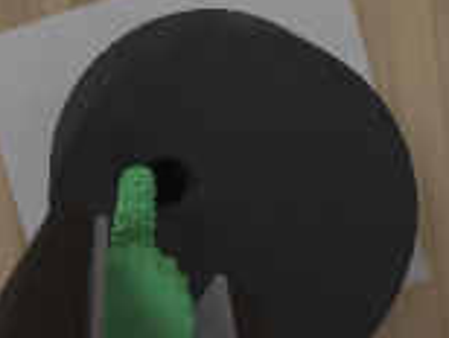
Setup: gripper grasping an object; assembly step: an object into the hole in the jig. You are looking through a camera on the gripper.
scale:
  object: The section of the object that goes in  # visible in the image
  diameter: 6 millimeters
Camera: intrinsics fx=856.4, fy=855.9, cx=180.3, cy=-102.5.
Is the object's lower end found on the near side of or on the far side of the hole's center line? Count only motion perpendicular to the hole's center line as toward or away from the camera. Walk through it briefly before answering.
Tip at [138, 183], hole at [166, 185]
Gap along the axis ≈ 4.6 mm
Pushed straight in, it lands at [135, 174]
Its miss has a component of 21.3 px to the near side
Scale that way ≈ 6.07 px/mm
Offset = 21.3 / 6.07 = 3.5 mm
Answer: near side
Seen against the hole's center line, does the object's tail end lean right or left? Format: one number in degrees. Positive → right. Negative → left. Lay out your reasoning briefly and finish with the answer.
Tip at [138, 183]
30 mm back along its center line: [131, 271]
If it were straight, that would be at [162, 265]
The difference has a component of 31.0 px left
At about 8.35 px/mm, that's 31.0 / 8.35 = 3.7 mm
Its tail end leans asin(3.7 / 30) = 7° that way, so its tip points right
Answer: -7
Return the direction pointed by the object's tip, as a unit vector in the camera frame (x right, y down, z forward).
[-0.02, -0.02, 1.00]
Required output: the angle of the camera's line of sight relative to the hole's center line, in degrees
20
